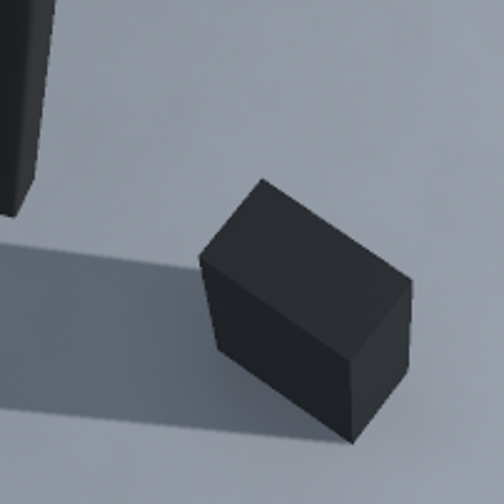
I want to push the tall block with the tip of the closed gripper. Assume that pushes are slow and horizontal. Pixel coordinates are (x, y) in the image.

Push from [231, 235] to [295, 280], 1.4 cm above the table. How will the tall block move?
It slides, and turns clockwise by about 15° (seen from above).
